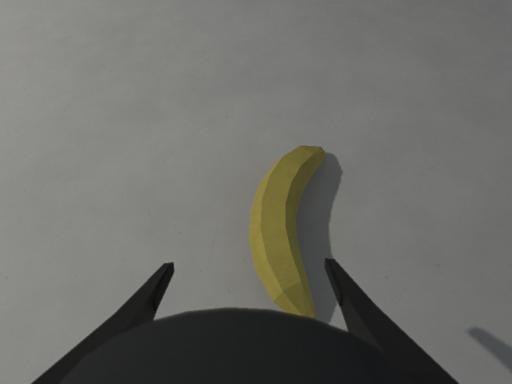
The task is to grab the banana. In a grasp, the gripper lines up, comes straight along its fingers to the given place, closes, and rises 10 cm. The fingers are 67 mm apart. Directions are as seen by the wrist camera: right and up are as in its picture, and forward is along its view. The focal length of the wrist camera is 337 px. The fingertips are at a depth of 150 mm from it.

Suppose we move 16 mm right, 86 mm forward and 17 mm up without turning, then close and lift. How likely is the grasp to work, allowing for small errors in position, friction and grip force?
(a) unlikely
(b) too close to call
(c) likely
c

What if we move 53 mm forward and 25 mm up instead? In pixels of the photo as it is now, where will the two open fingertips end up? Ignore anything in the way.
(195, 205) and (306, 202)

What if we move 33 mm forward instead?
(189, 253) and (312, 249)

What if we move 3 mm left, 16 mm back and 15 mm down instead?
(155, 312) and (324, 307)
